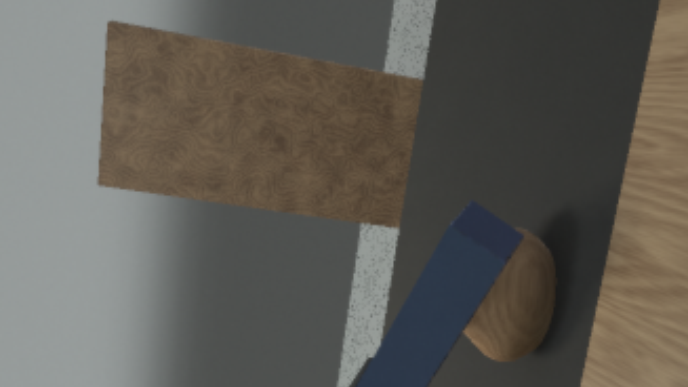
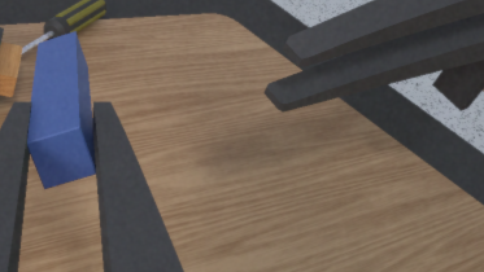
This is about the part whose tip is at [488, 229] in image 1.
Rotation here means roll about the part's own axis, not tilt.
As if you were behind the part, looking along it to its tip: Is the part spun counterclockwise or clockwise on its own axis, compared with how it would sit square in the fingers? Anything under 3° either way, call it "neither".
Counterclockwise
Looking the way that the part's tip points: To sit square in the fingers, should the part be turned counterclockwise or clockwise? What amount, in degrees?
Clockwise, 19°
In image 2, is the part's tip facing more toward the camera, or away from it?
Away
